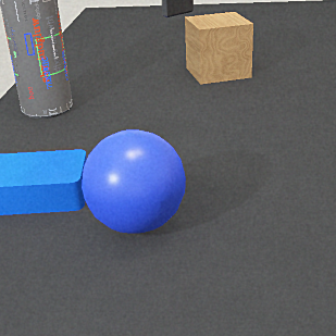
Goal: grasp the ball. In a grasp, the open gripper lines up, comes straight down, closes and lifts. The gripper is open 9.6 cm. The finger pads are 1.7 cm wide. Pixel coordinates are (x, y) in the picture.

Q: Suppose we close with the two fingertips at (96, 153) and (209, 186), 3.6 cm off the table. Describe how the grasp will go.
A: It's held firmly, and lifts cleanly.
